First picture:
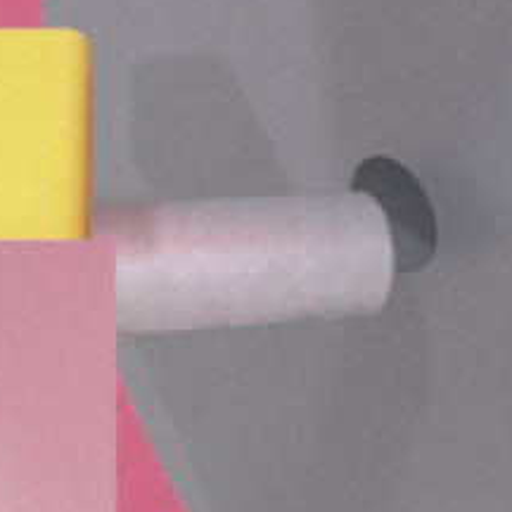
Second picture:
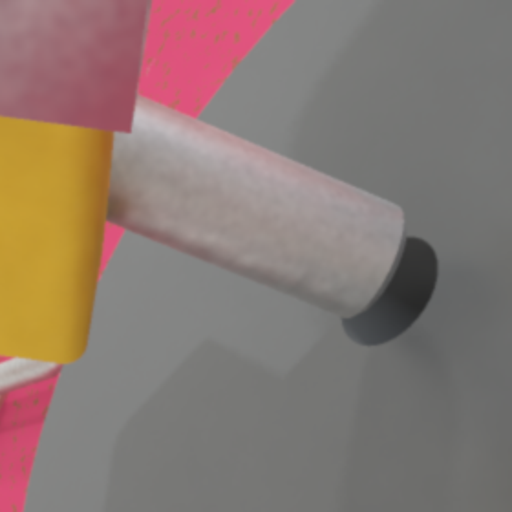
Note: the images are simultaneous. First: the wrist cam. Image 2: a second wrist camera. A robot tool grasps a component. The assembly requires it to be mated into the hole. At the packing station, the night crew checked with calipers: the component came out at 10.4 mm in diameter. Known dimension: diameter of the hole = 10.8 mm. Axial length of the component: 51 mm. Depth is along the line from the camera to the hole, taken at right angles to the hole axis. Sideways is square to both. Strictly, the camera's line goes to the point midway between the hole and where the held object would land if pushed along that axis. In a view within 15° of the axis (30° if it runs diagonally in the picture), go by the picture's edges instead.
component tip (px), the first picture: (372, 252)
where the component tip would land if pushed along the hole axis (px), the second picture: (410, 287)
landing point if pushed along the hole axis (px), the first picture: (411, 235)
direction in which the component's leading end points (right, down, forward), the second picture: [0.93, 0.35, 0.14]
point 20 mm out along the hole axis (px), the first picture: (207, 294)
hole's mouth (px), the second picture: (387, 291)
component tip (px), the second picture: (376, 265)
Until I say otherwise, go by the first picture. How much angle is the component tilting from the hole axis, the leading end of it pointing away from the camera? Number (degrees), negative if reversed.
-9
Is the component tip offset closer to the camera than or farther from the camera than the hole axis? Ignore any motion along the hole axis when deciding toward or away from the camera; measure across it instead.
closer
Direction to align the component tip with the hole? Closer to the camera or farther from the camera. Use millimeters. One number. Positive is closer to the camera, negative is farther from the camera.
-1
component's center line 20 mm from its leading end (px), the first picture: (146, 267)
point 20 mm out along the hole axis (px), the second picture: (225, 190)
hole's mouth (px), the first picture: (392, 214)
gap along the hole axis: 5 mm
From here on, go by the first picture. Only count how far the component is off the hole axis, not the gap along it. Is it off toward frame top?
No
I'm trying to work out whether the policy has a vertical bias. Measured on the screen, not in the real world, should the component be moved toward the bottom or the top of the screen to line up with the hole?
Top
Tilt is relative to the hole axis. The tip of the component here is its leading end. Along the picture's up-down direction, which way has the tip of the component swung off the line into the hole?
Downward
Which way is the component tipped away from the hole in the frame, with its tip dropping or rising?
dropping
